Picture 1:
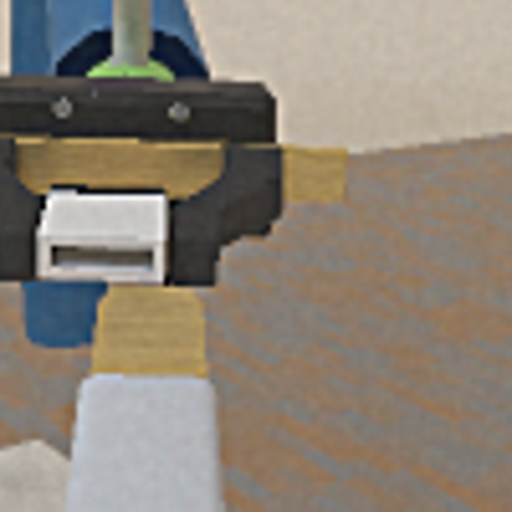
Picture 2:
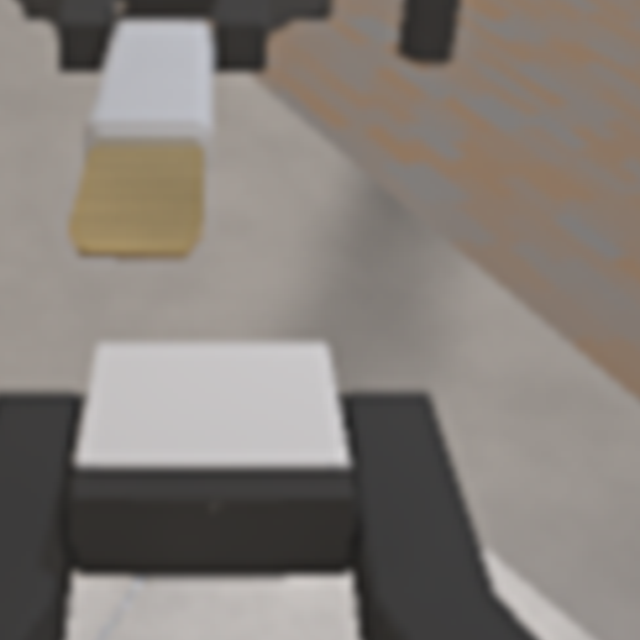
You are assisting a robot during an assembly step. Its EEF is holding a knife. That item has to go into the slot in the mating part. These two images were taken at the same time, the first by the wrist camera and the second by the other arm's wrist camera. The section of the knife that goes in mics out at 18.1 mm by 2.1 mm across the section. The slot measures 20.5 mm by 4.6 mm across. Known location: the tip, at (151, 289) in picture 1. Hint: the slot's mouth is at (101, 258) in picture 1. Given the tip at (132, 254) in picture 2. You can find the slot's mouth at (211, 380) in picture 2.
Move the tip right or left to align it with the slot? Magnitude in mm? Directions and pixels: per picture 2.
right, 10.4 mm
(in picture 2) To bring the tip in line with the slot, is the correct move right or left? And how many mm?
right, 10.4 mm
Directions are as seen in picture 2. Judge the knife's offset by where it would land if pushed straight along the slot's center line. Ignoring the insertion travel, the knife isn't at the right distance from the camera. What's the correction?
Move it farther from the camera.
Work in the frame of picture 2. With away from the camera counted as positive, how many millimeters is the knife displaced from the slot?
-3.8 mm
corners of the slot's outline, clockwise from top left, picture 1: (50, 246), (153, 249), (152, 270), (50, 267)
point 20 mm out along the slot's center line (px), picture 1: (95, 301)
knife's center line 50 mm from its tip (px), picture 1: (146, 434)
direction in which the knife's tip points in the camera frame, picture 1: [0.01, -0.39, 0.92]
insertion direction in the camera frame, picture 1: [0.01, -0.39, 0.92]
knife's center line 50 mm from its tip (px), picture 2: (150, 129)
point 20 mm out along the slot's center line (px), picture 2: (211, 301)
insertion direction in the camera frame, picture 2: [0.02, 0.25, -0.97]
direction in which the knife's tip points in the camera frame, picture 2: [0.02, 0.25, -0.97]
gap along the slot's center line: 24.1 mm
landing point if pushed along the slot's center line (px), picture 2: (119, 344)
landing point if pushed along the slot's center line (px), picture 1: (152, 239)
